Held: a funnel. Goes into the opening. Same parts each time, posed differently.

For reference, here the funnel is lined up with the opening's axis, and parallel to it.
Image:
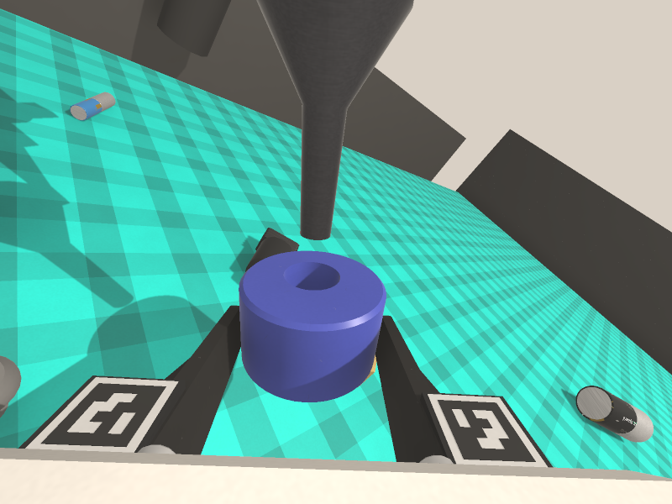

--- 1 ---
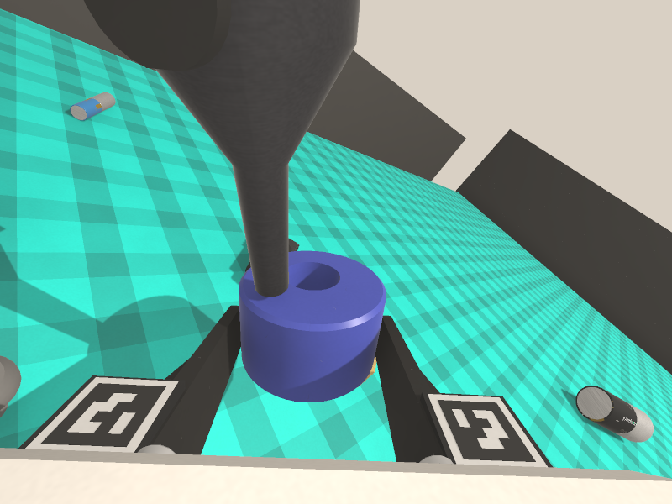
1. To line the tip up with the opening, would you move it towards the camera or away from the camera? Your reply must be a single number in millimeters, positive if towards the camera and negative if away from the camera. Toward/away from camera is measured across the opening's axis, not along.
-12.0

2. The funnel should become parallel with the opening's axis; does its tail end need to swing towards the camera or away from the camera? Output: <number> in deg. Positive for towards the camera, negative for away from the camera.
-12

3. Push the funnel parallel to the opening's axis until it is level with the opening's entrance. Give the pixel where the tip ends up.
(271, 294)

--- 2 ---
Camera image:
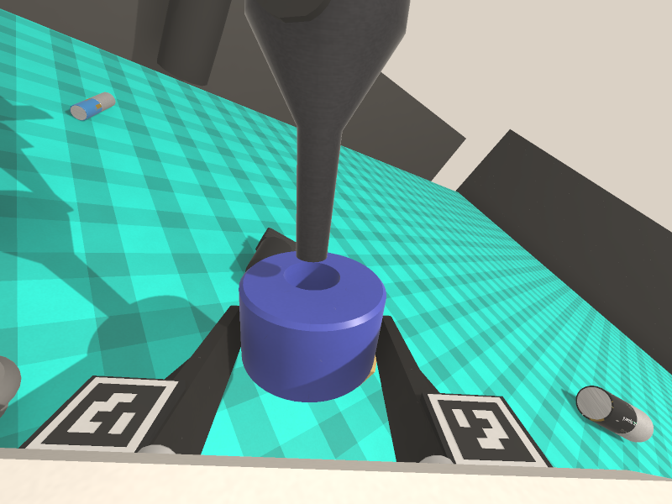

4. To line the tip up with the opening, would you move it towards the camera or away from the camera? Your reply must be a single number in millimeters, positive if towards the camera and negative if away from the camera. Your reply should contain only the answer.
-4.2

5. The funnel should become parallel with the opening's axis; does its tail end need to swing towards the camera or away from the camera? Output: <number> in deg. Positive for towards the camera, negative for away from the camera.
3

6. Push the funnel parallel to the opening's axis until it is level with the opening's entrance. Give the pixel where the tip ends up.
(309, 281)

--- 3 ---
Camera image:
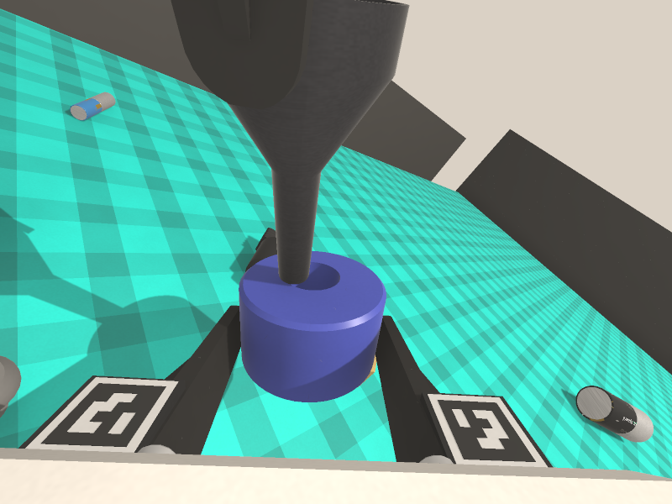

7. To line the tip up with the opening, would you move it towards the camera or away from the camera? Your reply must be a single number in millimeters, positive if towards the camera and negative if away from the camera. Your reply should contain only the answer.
-3.4

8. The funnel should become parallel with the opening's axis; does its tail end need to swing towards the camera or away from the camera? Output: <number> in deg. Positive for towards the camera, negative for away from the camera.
-16

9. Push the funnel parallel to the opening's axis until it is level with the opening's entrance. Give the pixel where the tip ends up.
(293, 279)

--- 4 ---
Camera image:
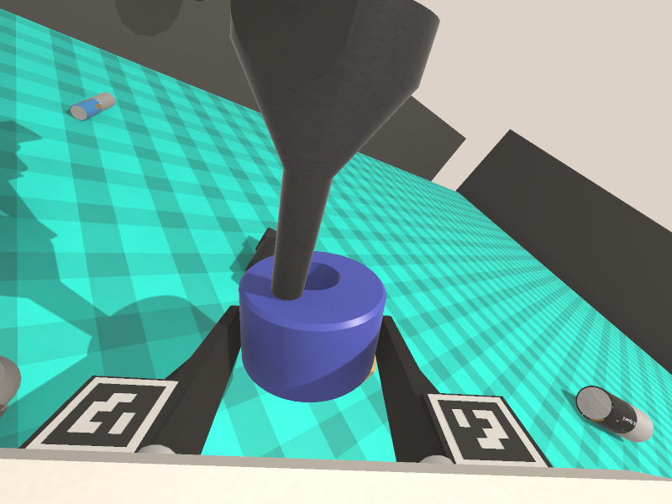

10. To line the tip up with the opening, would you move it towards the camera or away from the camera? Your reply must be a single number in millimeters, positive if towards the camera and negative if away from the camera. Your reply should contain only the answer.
-10.7

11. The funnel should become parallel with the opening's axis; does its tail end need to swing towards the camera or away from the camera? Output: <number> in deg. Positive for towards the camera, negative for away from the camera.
-7

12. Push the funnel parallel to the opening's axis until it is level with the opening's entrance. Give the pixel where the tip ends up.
(287, 292)

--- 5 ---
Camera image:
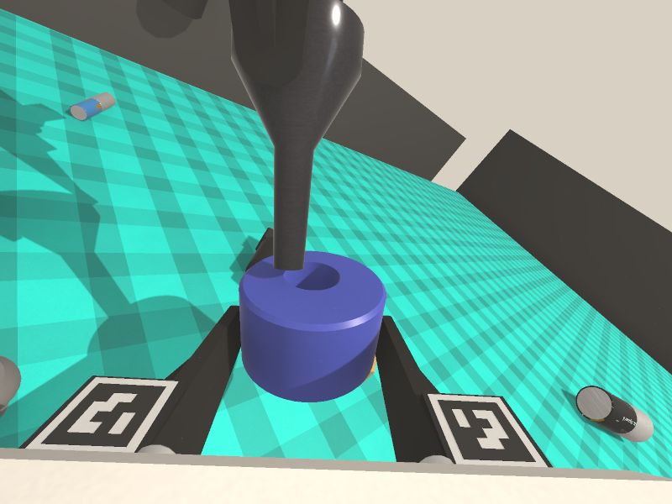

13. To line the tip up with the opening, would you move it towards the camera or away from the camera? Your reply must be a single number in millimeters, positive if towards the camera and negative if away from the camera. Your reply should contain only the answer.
-2.2

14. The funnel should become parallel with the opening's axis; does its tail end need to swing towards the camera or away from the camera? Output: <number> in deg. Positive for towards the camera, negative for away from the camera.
17

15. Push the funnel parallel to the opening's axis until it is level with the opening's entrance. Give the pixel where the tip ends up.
(288, 277)

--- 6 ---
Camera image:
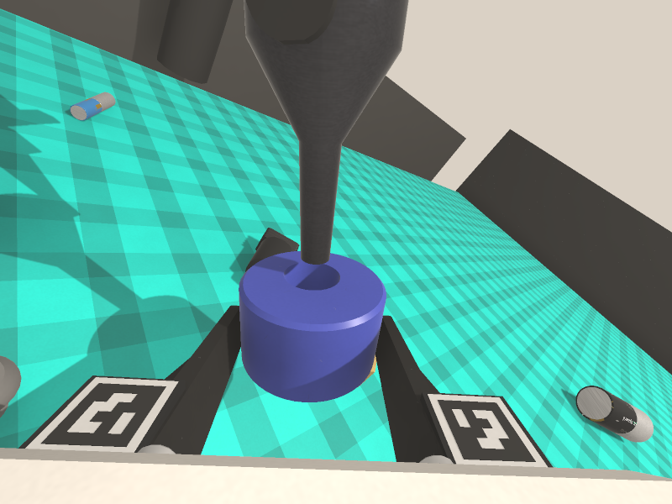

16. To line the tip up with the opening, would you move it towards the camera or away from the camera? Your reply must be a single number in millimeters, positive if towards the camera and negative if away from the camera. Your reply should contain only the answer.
1.6

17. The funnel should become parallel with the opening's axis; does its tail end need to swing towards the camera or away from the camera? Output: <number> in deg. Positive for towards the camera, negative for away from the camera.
-2

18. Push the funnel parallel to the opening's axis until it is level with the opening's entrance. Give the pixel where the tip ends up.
(314, 272)

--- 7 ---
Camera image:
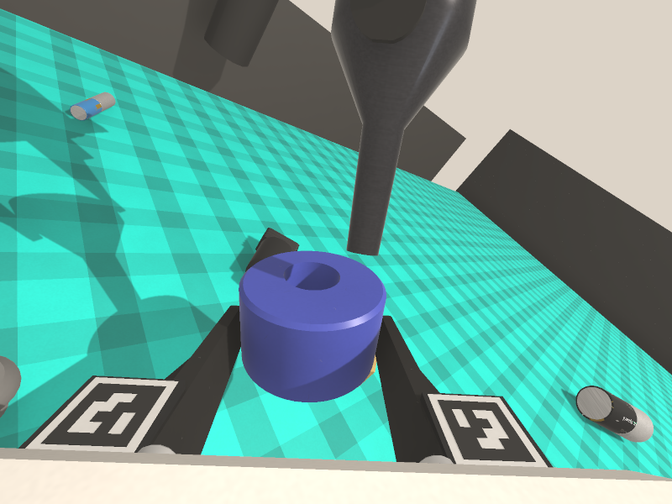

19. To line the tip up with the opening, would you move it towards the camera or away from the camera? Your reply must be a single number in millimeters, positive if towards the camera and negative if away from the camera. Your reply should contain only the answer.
-6.0

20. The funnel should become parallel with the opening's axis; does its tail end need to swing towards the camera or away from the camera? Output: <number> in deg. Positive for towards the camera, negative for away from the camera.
18

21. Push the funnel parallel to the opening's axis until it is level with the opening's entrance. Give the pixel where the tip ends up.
(356, 289)
